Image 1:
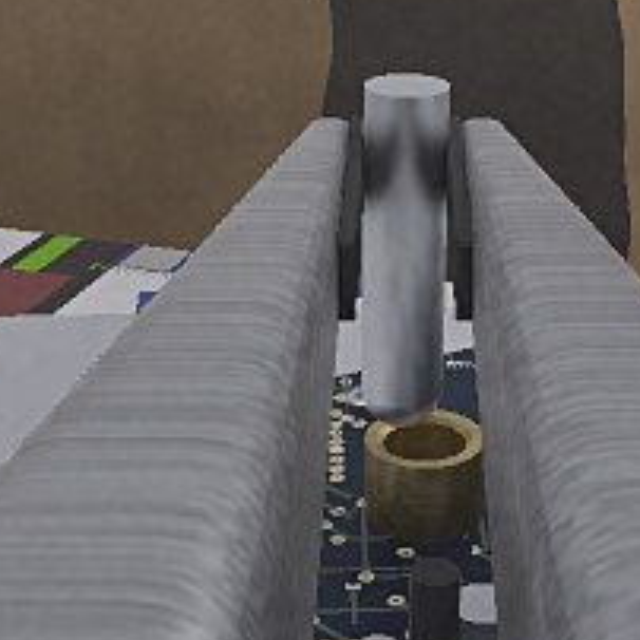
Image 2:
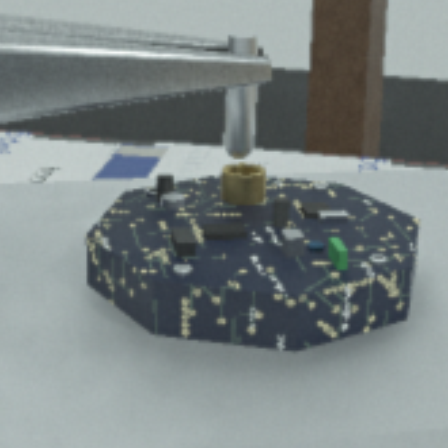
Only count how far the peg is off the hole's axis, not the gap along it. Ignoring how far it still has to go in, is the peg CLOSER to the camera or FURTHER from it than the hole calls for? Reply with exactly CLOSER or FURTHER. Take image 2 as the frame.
FURTHER

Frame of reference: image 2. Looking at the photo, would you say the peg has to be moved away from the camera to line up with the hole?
No

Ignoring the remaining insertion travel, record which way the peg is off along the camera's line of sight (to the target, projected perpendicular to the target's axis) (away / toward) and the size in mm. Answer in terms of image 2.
Away, 2.1 mm

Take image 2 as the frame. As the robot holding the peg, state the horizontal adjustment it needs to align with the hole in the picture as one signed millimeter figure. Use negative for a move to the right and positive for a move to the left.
-1.6 mm

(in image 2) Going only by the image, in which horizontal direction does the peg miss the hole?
Leftward

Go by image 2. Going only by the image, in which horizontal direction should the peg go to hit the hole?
Rightward
